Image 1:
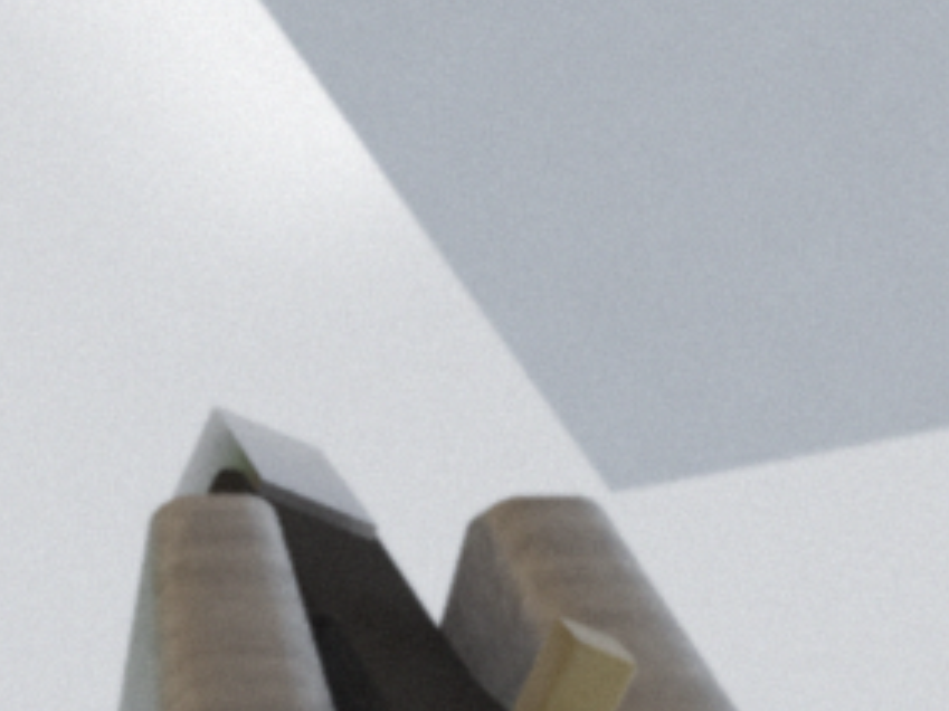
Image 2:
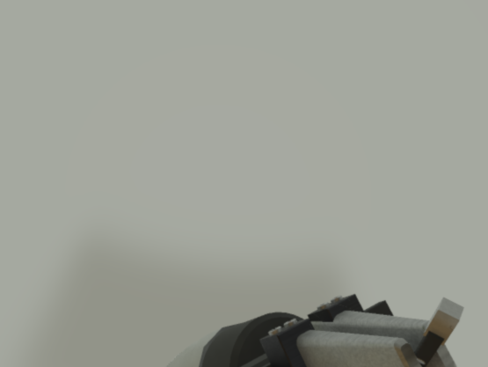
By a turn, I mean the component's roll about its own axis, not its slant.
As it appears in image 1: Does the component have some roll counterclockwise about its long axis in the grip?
No
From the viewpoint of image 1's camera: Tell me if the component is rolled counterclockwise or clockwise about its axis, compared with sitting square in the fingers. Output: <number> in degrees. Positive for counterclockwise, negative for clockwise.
-23
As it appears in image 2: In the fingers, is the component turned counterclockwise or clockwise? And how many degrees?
23 deg counterclockwise
